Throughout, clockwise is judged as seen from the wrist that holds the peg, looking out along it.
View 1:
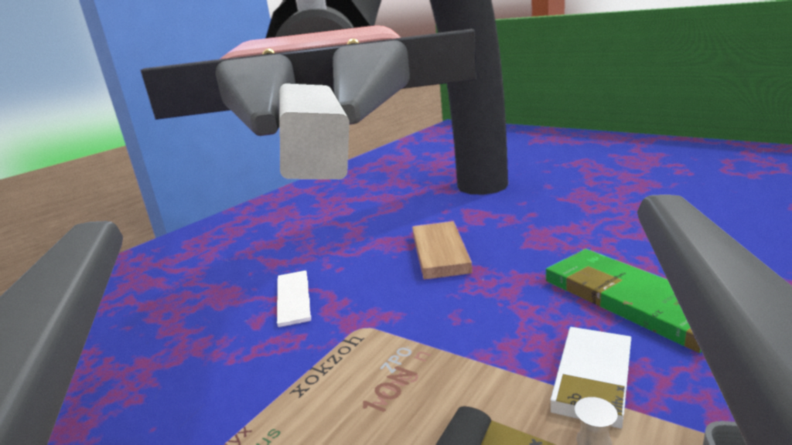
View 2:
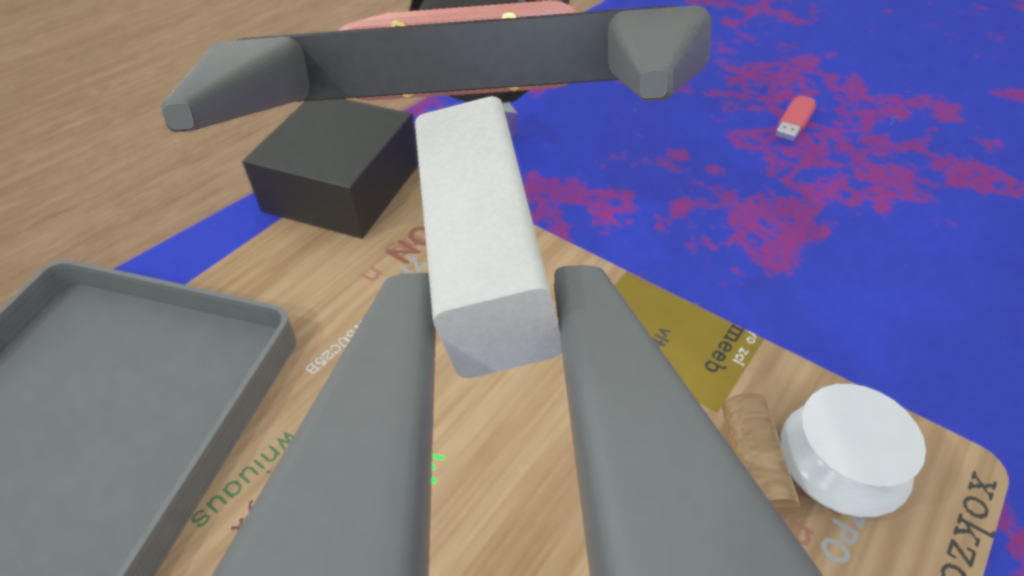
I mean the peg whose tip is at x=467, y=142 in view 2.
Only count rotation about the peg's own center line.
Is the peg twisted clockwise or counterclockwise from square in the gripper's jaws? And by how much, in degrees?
Counterclockwise, 10°
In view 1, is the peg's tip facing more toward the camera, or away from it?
Toward
